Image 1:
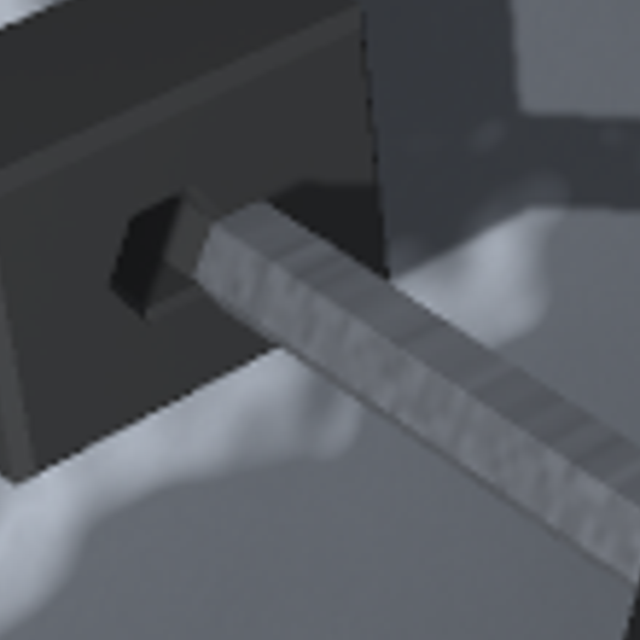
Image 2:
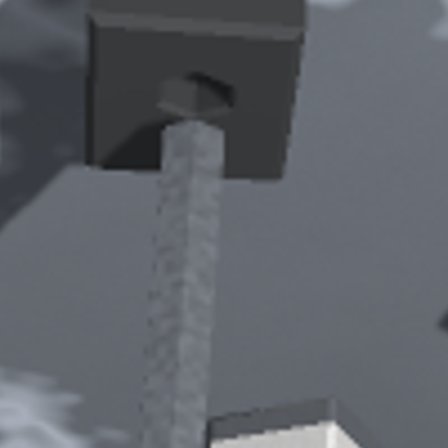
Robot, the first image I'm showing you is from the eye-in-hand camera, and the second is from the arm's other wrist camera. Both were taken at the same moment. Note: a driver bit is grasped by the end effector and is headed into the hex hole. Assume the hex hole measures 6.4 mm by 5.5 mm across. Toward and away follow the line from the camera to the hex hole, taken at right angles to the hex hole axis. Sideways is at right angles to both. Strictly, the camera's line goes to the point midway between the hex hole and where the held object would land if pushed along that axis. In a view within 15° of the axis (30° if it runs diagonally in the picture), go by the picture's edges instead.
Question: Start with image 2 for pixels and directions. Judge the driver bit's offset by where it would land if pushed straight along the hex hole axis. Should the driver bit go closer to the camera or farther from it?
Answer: Closer
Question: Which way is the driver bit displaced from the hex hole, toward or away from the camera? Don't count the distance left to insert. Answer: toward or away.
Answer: away
